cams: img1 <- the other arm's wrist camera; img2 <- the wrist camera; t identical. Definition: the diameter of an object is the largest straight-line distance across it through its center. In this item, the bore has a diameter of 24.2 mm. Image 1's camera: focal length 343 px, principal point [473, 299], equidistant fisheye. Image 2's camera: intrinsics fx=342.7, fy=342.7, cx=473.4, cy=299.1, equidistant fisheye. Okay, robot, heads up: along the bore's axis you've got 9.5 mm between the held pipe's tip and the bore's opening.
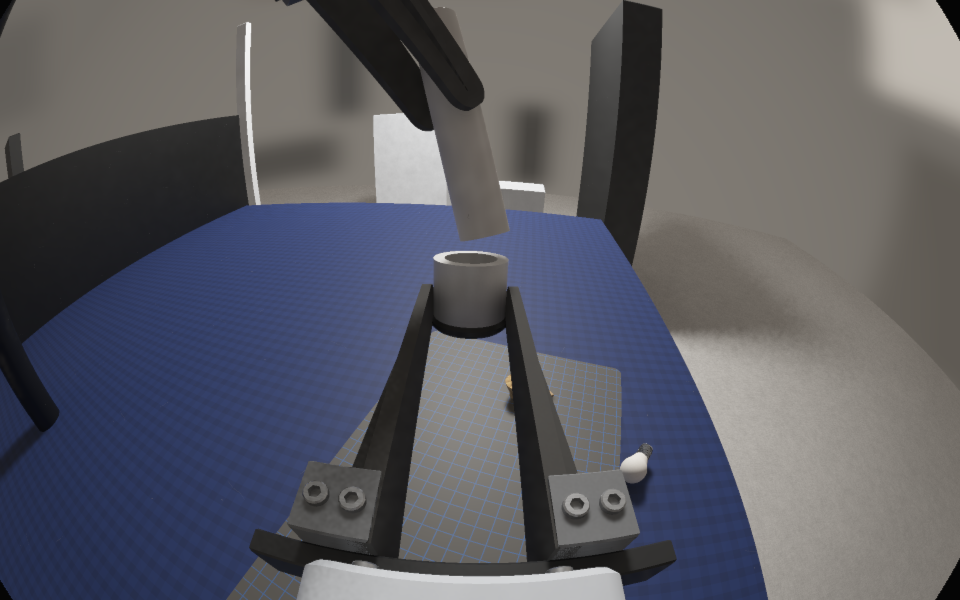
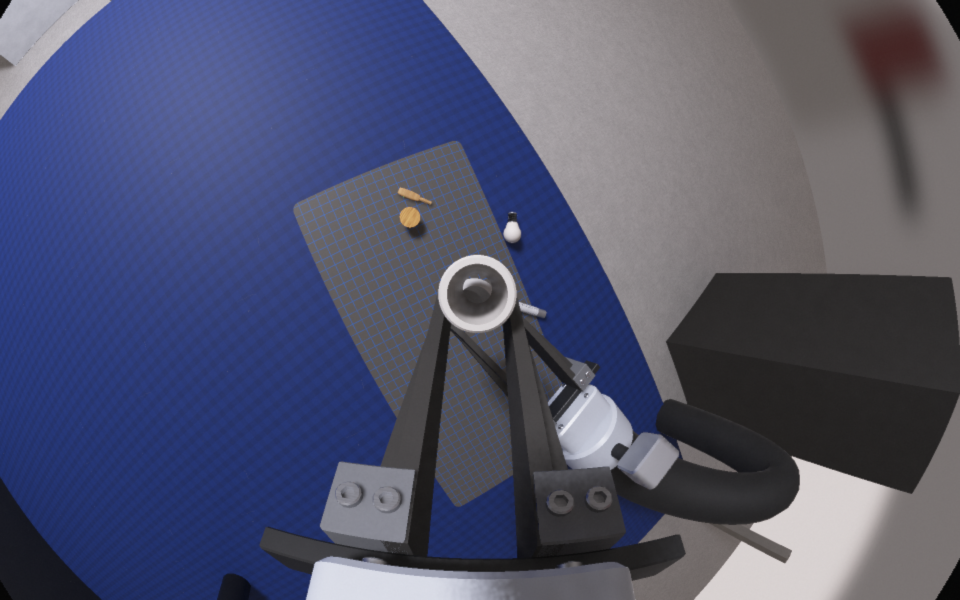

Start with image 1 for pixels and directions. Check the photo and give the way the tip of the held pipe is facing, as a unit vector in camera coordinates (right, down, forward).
[0.22, 0.94, 0.25]
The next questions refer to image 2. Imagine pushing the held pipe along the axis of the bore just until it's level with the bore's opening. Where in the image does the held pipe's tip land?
[474, 290]
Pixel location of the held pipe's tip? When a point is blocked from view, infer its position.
[477, 288]
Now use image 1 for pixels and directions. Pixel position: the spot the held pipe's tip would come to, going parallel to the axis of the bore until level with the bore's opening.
[484, 255]
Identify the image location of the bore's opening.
[471, 257]
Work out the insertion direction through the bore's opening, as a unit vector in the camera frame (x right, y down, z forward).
[-0.03, 0.95, 0.32]
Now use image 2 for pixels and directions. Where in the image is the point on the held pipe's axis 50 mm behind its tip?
[477, 290]
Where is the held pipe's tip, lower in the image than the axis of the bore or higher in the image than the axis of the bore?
Higher
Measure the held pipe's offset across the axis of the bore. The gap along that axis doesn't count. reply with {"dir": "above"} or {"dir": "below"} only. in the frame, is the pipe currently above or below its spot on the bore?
{"dir": "above"}
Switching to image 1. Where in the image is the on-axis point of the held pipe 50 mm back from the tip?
[461, 132]
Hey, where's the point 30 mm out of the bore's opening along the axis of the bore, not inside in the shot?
[473, 191]
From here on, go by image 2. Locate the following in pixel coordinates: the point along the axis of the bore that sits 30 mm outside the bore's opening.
[486, 300]
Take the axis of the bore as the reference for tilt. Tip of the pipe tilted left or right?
Right
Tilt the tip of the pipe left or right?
Left
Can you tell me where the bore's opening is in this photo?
[474, 303]
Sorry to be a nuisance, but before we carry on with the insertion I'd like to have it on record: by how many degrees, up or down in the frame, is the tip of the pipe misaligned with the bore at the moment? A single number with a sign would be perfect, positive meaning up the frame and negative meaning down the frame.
+8°
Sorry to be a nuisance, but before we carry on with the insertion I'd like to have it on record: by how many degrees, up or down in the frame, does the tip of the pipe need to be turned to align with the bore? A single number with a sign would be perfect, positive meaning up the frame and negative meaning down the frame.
-8°
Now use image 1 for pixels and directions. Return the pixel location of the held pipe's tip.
[484, 235]
